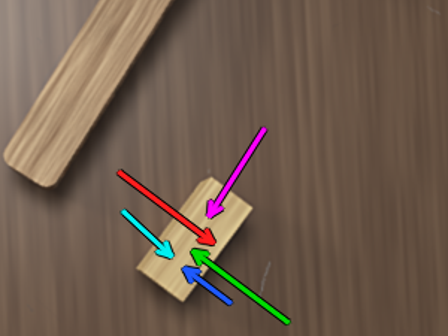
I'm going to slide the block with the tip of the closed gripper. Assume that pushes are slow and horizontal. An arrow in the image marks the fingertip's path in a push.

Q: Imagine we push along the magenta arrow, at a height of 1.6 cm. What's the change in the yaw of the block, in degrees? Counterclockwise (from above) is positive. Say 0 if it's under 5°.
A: 0

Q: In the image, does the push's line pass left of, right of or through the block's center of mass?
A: Through it

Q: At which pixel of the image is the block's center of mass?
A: (192, 239)

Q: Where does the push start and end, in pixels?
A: From (263, 129) to (209, 215)
